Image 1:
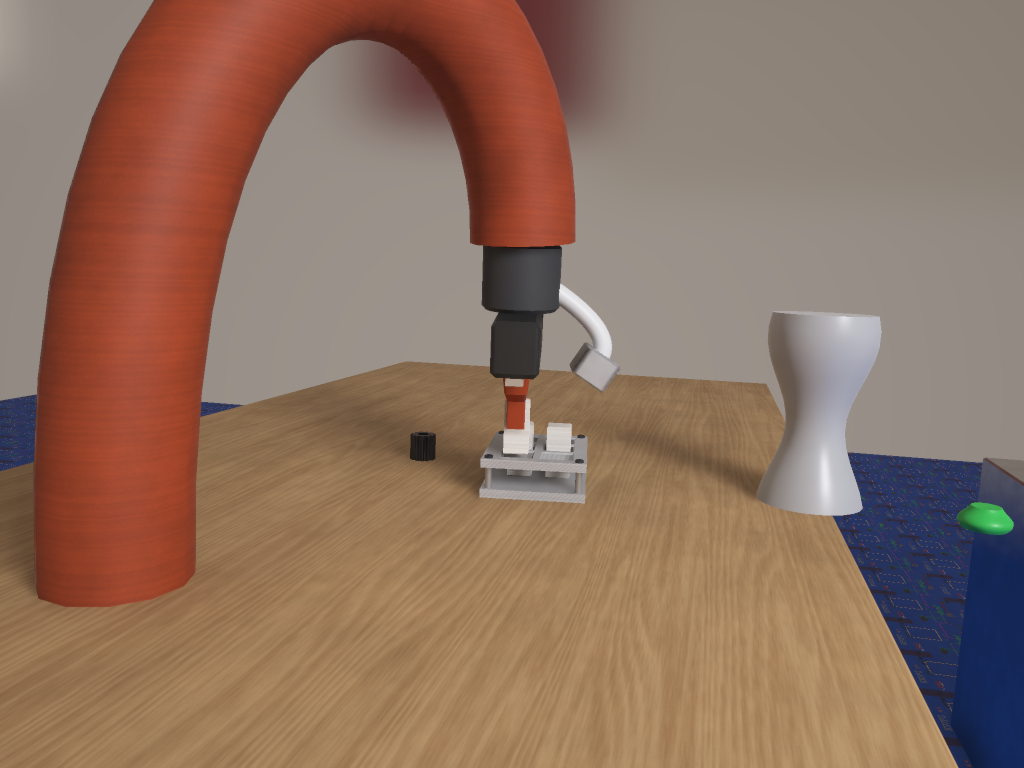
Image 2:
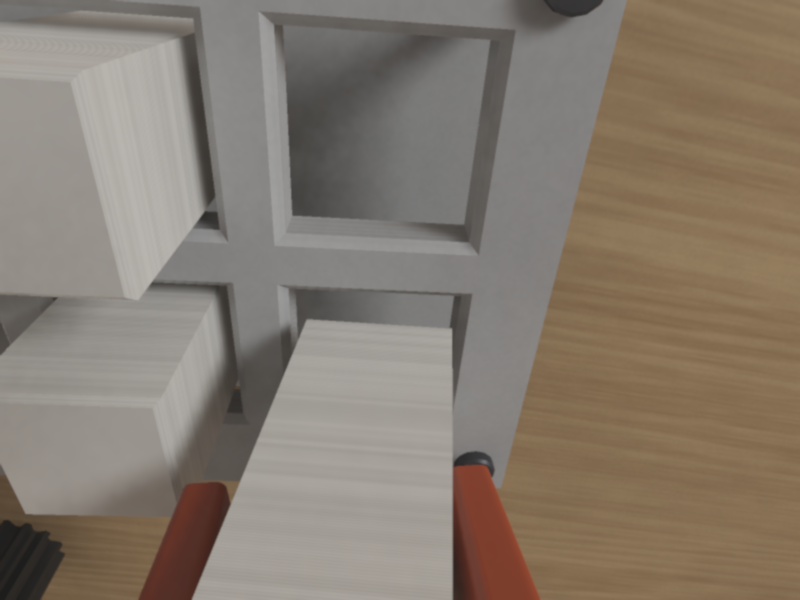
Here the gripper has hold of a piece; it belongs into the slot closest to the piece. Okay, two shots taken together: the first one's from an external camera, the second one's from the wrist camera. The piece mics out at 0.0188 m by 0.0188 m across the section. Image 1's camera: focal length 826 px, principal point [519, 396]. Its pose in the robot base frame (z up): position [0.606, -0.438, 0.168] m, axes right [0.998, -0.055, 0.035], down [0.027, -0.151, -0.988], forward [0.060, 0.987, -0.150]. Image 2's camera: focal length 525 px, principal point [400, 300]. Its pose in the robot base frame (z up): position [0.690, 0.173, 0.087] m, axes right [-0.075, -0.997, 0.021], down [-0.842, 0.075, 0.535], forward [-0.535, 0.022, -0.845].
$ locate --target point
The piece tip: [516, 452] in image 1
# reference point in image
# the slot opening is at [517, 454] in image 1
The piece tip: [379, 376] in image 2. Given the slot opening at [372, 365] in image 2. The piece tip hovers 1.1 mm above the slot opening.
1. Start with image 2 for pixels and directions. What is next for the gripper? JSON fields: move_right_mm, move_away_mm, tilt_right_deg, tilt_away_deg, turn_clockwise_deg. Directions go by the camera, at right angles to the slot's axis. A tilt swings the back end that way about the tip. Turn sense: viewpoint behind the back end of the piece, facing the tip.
{"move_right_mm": -1.1, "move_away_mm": -1.0, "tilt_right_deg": 6, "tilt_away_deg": 0, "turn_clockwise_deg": 3}
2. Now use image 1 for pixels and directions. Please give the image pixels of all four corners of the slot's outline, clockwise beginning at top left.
[504, 450], [533, 451], [531, 458], [501, 456]
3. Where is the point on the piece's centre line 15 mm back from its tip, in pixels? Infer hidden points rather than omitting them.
[516, 433]
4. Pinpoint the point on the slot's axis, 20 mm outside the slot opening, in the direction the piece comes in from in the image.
[518, 428]
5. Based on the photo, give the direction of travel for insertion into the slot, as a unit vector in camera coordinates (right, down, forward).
[-0.04, 0.99, 0.15]
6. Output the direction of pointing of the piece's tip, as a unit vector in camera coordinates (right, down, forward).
[-0.03, 1.00, 0.05]
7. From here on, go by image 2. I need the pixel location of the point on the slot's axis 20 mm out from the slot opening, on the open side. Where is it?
[367, 483]
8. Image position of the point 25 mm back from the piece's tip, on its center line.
[350, 541]
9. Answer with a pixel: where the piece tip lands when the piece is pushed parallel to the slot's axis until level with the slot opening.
[379, 371]
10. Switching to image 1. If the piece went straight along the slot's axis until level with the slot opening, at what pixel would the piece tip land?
[516, 454]
